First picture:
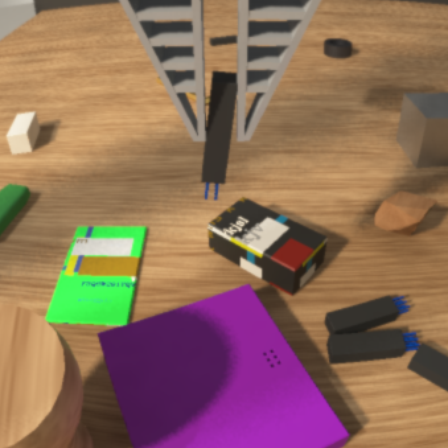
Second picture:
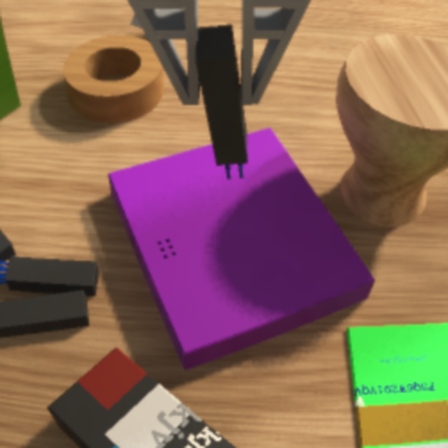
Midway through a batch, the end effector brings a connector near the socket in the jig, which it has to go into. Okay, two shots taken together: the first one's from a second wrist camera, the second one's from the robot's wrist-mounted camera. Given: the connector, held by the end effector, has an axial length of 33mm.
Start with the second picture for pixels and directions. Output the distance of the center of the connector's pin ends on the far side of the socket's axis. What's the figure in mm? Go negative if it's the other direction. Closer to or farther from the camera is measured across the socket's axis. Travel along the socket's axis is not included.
-18.7
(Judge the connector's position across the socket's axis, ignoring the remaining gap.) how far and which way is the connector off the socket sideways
16.6 mm right
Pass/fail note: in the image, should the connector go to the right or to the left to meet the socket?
To the left
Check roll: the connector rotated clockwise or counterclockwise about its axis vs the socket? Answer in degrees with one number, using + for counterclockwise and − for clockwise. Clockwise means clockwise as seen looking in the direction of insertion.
-23
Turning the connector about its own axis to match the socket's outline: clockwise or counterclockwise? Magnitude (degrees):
counterclockwise, 23°
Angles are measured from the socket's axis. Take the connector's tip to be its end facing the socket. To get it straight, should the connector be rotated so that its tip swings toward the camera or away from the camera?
Toward the camera
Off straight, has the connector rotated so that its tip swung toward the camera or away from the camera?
Away from the camera
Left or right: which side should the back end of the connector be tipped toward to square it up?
Right
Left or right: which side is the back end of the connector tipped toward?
Left
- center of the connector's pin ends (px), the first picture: (211, 193)
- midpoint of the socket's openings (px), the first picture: (272, 357)
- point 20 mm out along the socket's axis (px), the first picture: (275, 322)
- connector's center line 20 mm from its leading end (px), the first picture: (219, 126)
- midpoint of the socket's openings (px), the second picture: (166, 248)
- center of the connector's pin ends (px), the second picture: (235, 167)
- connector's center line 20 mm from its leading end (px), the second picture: (223, 97)
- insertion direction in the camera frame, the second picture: [-0.03, 0.71, 0.70]
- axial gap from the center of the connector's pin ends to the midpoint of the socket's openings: 54.1 mm
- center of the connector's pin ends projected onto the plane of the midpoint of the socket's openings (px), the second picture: (226, 303)
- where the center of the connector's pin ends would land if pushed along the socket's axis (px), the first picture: (219, 316)
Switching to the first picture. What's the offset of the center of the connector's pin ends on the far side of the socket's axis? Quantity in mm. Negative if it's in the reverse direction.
17.5
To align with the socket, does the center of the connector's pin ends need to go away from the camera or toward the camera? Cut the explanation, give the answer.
toward
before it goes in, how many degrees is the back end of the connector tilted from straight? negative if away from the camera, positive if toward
-4°
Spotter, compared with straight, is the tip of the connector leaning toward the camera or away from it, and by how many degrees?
Toward the camera, 4°
